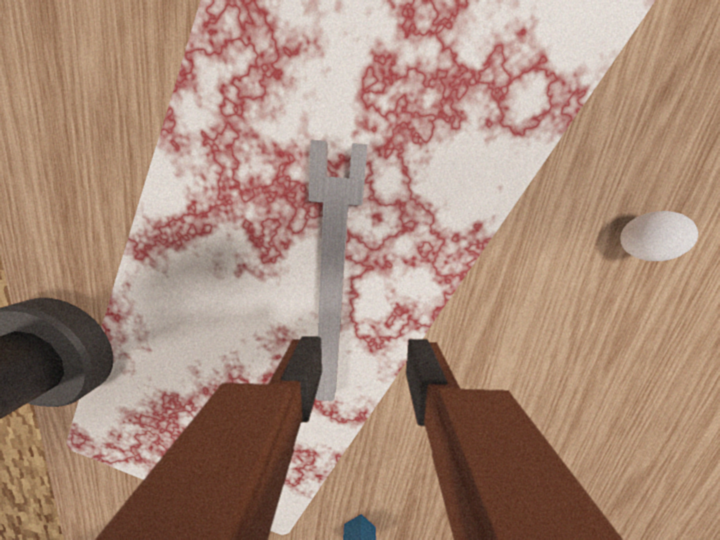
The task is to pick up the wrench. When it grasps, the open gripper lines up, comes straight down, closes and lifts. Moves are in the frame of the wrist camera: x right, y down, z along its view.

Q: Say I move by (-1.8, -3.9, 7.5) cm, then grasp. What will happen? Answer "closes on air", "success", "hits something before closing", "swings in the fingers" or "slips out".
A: success

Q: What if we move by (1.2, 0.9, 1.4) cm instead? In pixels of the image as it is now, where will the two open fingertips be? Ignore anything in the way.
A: (350, 363) and (425, 365)

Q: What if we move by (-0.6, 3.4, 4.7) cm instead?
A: (323, 384) and (381, 385)

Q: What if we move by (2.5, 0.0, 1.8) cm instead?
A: (376, 342) and (448, 344)
